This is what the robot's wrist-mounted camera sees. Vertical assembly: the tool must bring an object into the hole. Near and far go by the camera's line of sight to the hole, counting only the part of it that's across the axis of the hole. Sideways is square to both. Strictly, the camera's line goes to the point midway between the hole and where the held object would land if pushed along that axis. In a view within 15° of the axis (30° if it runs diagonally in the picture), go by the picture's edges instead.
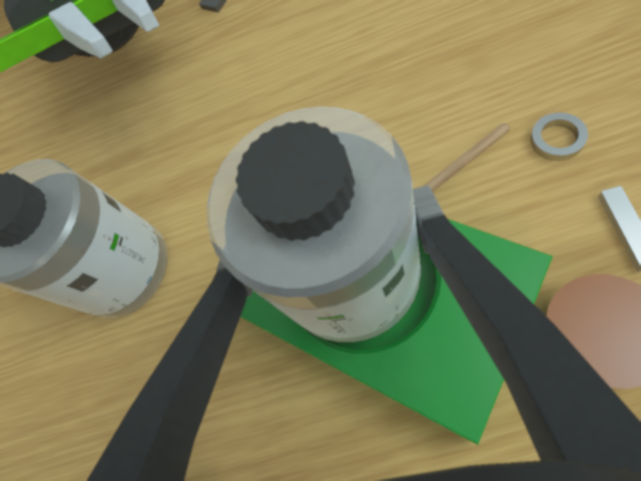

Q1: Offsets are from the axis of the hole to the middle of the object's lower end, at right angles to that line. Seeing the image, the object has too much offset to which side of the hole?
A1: The left
